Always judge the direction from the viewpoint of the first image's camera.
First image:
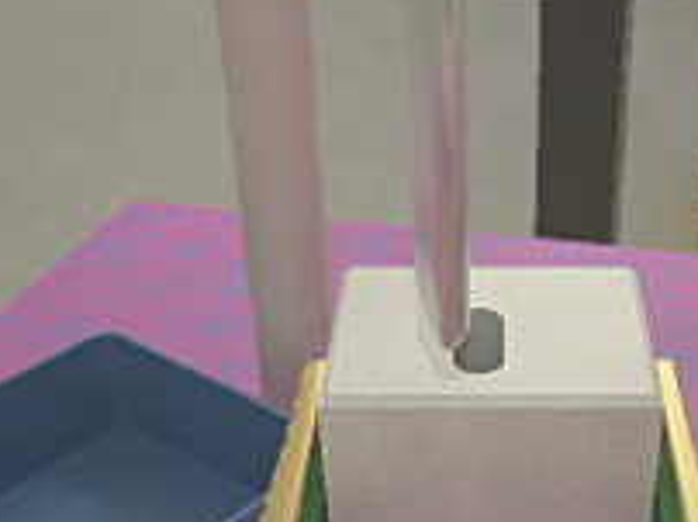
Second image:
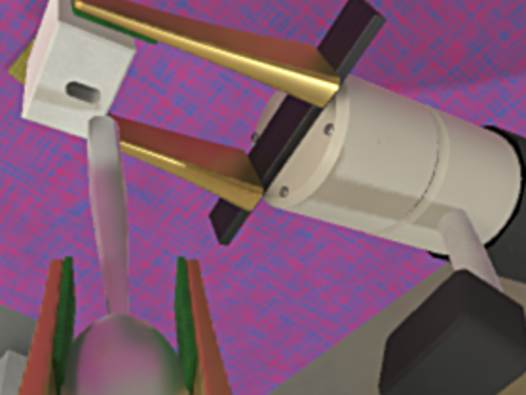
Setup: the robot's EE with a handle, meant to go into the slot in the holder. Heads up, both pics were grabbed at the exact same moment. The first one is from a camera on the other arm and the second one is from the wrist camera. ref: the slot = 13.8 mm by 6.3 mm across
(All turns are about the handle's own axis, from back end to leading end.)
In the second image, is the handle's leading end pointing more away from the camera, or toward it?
Away
